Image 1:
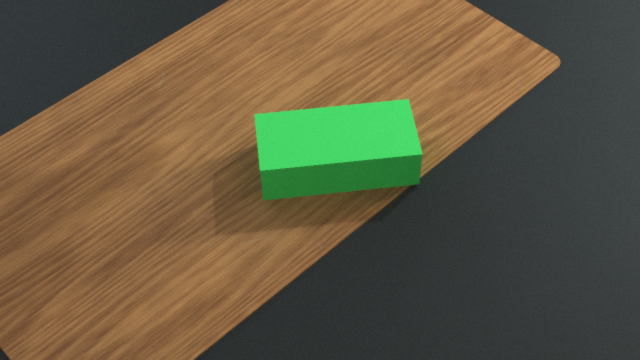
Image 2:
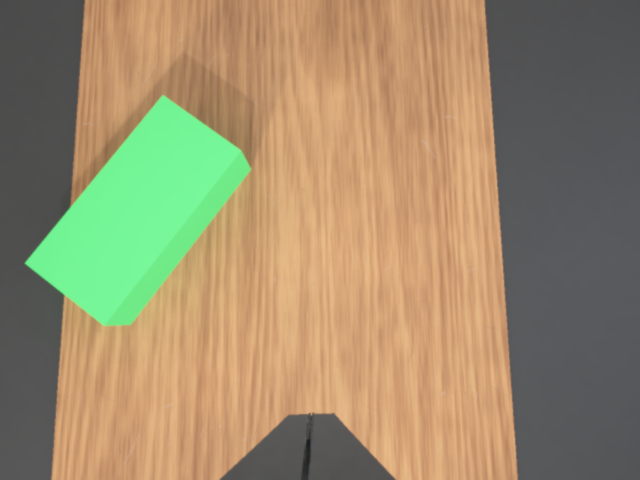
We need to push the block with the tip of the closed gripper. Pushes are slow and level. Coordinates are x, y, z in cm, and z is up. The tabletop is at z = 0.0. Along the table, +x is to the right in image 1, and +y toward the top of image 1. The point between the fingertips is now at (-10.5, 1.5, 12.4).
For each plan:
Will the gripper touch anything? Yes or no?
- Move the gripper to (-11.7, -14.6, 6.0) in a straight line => No
